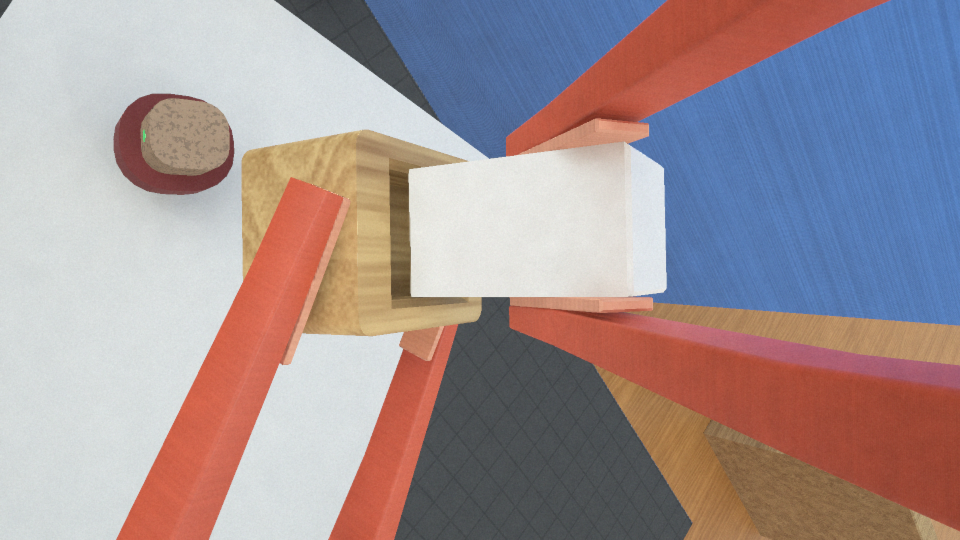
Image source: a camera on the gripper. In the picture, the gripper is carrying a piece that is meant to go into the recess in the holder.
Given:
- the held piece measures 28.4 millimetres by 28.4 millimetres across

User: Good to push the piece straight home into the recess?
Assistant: Yes. It's lined up and straight, so push it straight in.

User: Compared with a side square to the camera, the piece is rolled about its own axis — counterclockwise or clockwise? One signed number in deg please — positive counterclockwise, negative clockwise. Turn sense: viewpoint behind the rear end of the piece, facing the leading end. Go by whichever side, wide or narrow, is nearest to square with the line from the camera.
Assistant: -4.8
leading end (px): x=442, y=236
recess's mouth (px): x=432, y=237
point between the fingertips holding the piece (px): x=529, y=232
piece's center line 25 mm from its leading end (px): x=536, y=230
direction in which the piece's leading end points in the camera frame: [-0.87, 0.02, 0.49]
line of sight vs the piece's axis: 57.0°
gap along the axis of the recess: 2.7 mm
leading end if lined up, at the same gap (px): x=442, y=236
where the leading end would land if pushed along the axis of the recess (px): x=432, y=237
